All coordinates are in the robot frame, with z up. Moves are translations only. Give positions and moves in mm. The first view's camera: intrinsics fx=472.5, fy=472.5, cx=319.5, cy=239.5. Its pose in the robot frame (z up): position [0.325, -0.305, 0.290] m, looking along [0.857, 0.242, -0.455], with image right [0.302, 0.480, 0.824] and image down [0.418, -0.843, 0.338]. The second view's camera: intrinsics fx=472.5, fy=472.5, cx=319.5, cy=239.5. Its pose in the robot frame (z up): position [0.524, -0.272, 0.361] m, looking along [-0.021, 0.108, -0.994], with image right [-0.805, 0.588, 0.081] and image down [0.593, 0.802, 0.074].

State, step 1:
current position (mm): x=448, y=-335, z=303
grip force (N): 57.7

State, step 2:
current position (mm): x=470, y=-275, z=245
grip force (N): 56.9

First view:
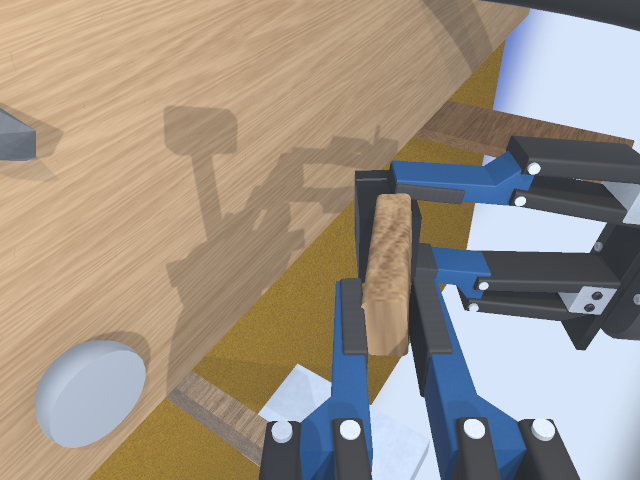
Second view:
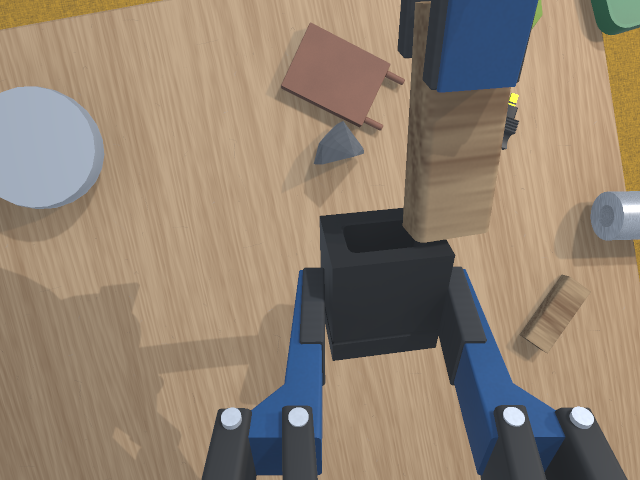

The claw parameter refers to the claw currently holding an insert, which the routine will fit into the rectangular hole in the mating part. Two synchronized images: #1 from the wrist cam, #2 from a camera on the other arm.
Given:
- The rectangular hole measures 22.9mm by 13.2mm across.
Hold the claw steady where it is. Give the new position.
x=470, y=-275, z=245

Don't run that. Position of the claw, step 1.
x=448, y=-335, z=303

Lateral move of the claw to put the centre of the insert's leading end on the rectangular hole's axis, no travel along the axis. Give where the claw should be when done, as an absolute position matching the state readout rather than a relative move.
x=485, y=-285, z=244
